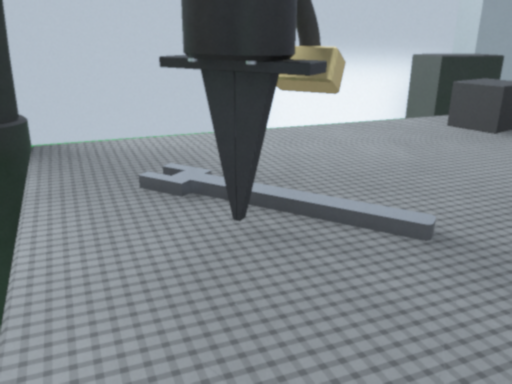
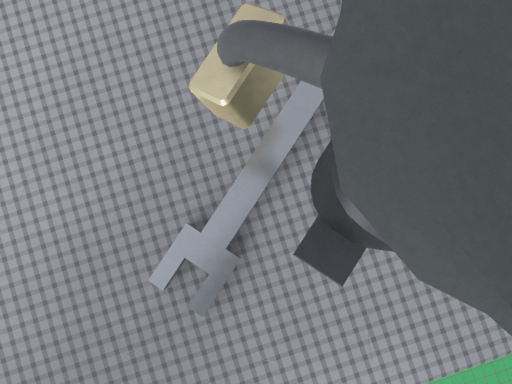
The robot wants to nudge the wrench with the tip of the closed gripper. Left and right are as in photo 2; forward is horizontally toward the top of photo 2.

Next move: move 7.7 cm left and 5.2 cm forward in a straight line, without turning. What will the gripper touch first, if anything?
The wrench
